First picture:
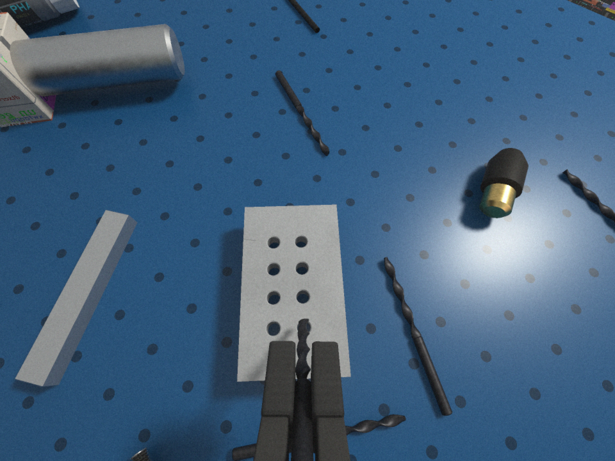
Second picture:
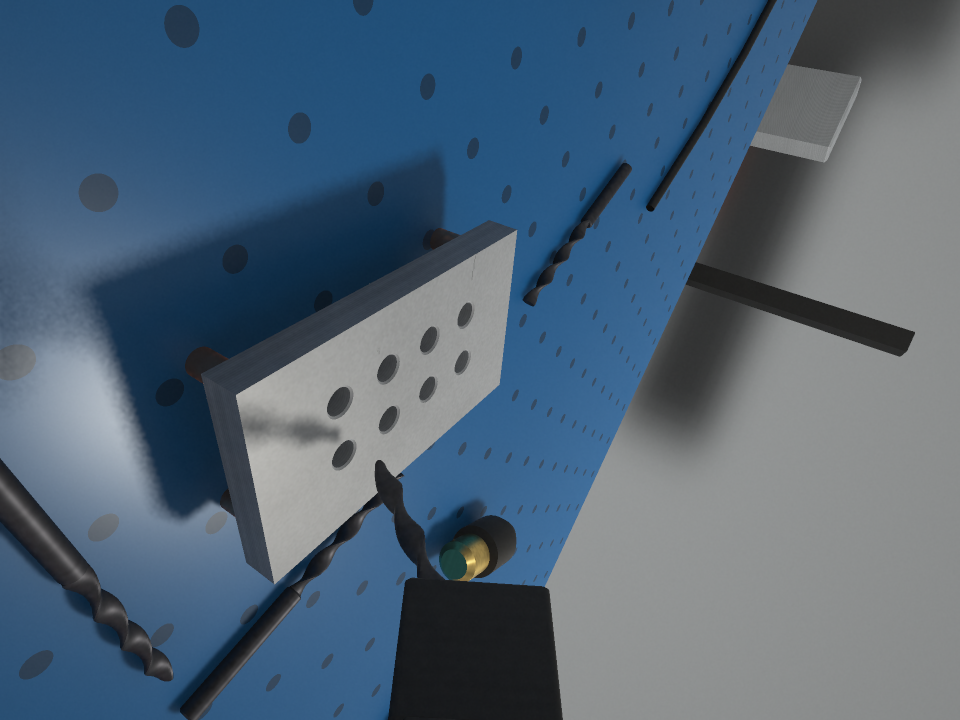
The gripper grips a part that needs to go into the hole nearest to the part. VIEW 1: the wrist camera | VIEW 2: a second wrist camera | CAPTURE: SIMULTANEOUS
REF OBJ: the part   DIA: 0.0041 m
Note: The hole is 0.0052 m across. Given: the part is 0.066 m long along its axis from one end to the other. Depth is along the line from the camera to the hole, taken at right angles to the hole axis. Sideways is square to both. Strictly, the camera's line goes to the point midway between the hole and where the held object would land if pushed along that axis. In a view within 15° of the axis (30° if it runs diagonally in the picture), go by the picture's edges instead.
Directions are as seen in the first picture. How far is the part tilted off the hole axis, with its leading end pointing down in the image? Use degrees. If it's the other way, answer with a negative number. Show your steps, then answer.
Leading end at [303, 321]
50 mm back along its center line: [302, 426]
If it were straight, that would be at [304, 293]
The difference has a component of 132.2 px down in the image
At about 5.07 px/mm, that's 132.2 / 5.07 = 26.1 mm
Its tail end leans asin(26.1 / 50) = 31° that way, so its leading end points up in the image
=> -31
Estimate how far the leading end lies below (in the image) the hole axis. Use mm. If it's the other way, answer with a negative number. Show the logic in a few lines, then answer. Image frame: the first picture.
Leading end at [303, 321], hole at [303, 327]
Gap along the axis ≈ 6.9 mm
Pushed straight in, it lands at [303, 323]
Its miss has a component of 4.2 px up in the image
Scale that way ≈ 2.7 px/mm
Offset = 4.2 / 2.7 = 1.6 mm
=> -1.6
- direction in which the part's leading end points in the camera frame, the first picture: [-0.01, -0.15, 0.99]
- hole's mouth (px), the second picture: [344, 454]
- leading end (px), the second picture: [380, 468]
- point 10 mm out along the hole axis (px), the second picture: [388, 481]
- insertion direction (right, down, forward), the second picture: [-0.82, -0.38, 0.42]
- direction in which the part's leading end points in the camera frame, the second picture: [-0.41, -0.54, 0.73]
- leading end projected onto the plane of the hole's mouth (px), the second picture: [350, 450]
